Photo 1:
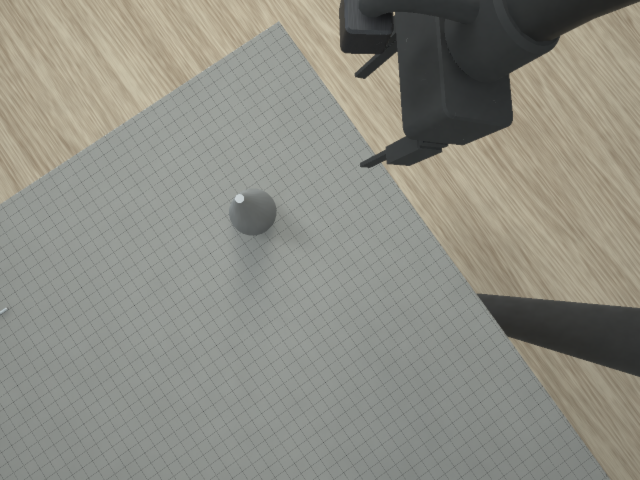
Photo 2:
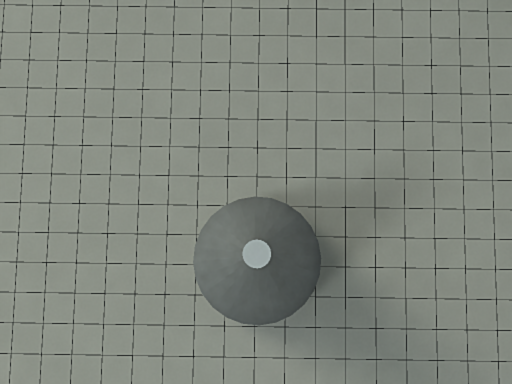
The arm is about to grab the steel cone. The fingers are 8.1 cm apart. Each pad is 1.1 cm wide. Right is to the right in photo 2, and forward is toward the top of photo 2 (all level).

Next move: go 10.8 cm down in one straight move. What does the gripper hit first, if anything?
Nothing
